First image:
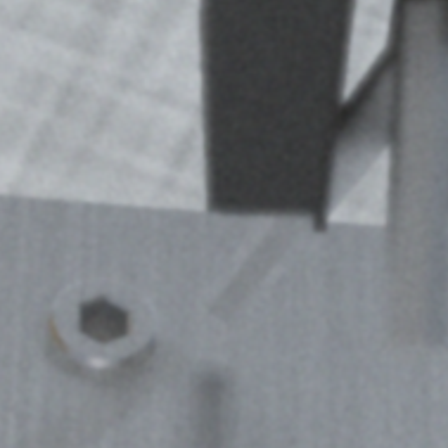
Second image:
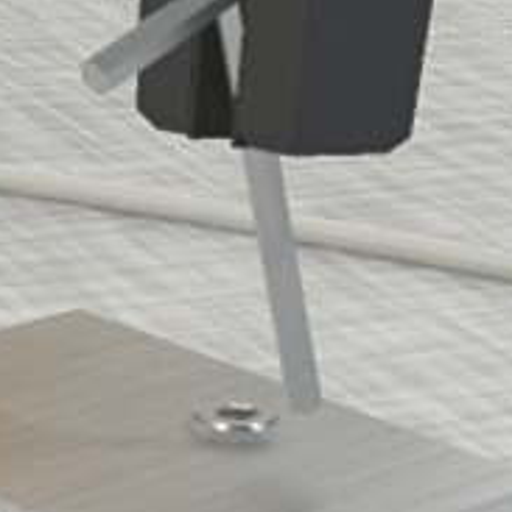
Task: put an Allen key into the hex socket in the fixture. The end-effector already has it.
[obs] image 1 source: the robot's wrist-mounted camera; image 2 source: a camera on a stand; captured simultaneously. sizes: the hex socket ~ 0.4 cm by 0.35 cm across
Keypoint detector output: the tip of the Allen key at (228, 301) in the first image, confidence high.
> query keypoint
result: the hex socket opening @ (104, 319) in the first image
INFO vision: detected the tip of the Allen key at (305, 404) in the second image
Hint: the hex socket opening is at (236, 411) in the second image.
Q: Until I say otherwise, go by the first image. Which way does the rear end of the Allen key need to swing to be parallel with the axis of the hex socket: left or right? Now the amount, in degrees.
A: Left, 7.9°
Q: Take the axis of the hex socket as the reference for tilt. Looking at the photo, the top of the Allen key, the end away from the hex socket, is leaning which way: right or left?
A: right
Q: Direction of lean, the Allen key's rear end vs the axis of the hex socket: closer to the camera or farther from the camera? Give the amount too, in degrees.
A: Closer, 20.7°
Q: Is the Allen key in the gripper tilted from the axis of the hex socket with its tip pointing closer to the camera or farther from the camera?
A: Farther
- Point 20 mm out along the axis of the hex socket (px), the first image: (132, 121)
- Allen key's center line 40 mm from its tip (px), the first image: (400, 79)
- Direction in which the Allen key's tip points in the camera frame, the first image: [-0.14, 0.11, 0.98]
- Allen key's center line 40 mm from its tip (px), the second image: (238, 31)
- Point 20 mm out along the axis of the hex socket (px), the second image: (246, 201)
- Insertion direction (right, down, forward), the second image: [-0.09, 0.95, 0.31]
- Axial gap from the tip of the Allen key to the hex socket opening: 3.1 mm
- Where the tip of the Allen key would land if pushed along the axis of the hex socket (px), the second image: (303, 437)
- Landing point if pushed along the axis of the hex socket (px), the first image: (222, 329)
